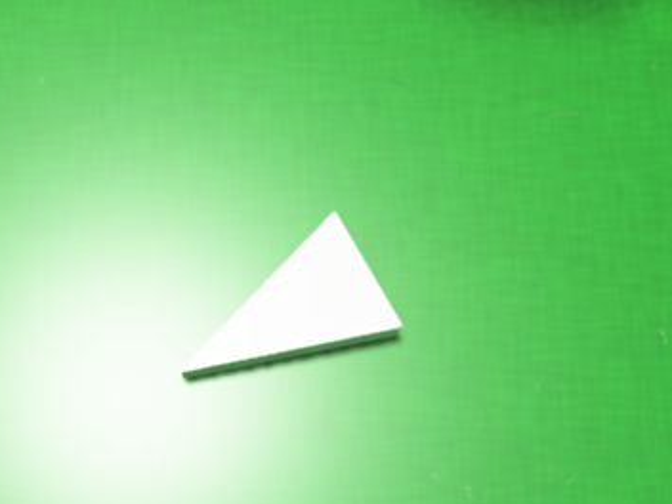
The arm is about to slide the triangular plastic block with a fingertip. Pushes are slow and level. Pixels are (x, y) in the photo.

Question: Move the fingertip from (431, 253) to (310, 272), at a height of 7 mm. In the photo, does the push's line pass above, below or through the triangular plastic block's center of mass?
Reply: Above it

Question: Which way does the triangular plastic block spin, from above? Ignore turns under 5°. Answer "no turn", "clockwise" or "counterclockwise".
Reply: counterclockwise
